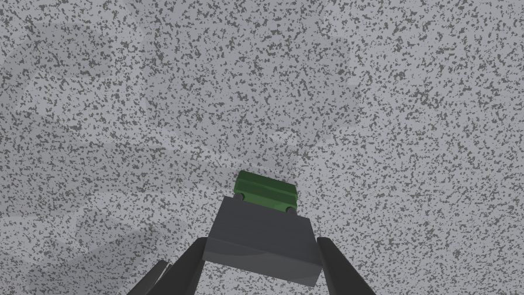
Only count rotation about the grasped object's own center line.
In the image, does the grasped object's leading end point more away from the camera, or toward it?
away

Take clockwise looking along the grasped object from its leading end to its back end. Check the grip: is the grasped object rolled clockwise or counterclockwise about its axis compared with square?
counterclockwise

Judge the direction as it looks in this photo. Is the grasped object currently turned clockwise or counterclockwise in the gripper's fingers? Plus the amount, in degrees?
clockwise, 16.8°

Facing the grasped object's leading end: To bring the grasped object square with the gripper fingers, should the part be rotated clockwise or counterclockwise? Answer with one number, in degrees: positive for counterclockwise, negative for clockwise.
-16.8
